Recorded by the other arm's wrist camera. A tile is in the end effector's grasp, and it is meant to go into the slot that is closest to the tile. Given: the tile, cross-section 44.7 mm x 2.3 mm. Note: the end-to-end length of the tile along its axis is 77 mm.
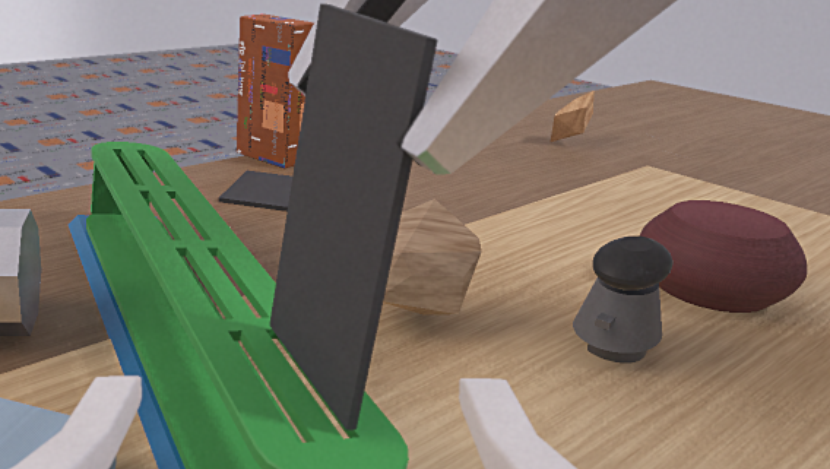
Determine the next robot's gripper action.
It's lined up and straight, so guide it straight in.
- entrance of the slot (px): [307, 377]
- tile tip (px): [308, 372]
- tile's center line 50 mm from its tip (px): [347, 157]
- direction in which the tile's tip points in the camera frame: [-0.14, 0.93, 0.34]
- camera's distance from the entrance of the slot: 18.6 cm
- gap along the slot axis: 1.3 mm
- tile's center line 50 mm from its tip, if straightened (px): [347, 157]
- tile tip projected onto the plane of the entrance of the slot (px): [307, 377]
